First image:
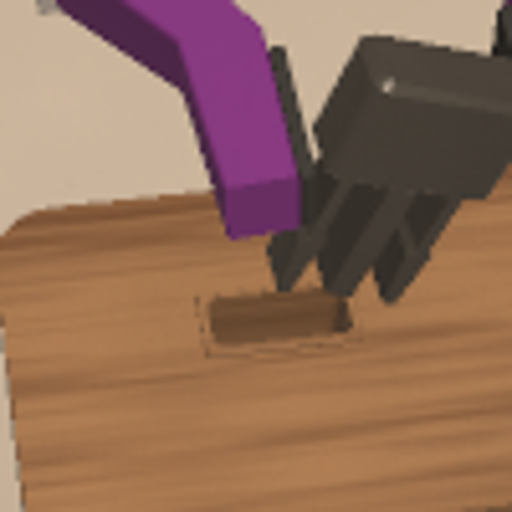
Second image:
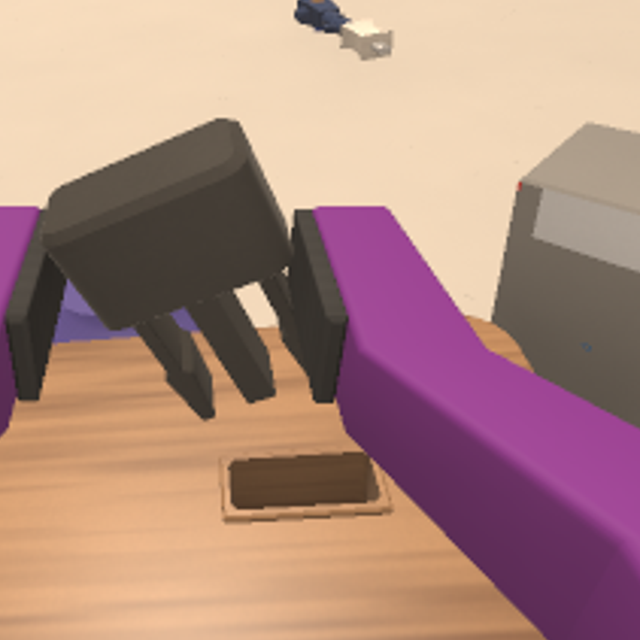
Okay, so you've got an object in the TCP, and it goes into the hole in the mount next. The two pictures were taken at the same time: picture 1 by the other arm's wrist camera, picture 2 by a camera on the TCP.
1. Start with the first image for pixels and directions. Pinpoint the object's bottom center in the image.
[330, 277]
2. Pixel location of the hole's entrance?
[279, 315]
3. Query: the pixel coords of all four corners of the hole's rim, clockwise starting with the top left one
[204, 299], [342, 284], [355, 331], [214, 347]
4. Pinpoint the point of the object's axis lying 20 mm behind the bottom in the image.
[396, 169]
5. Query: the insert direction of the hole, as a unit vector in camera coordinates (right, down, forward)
[0.01, 0.53, 0.85]
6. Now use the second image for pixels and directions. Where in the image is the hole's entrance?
[301, 480]
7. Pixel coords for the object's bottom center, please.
[260, 379]
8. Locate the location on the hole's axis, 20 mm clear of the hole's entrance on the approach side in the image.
[301, 376]
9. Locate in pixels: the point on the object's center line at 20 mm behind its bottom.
[198, 279]
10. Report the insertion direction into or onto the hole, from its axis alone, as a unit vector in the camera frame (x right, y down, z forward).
[0.11, 0.83, 0.55]
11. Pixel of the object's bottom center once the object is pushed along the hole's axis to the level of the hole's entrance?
[263, 453]
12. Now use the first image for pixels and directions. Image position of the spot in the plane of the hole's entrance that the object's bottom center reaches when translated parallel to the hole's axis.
[319, 340]
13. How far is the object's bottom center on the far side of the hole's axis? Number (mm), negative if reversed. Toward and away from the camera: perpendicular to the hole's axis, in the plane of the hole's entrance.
-3.3
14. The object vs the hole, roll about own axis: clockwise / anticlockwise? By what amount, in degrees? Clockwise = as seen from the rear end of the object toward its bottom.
0°
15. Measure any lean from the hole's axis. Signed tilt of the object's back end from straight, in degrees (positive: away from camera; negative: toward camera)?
+12°
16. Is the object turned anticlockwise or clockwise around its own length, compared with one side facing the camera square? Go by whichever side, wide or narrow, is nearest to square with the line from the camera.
anticlockwise
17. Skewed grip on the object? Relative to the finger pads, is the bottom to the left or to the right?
left
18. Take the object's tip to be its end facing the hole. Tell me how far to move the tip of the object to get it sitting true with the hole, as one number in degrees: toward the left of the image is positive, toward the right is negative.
-17°
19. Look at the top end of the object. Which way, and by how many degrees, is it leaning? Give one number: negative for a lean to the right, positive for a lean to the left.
-17°
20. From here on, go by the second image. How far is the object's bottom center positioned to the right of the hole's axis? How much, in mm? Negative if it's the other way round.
-5.3
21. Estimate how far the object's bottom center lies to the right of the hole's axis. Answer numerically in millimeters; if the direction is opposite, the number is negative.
-5.3
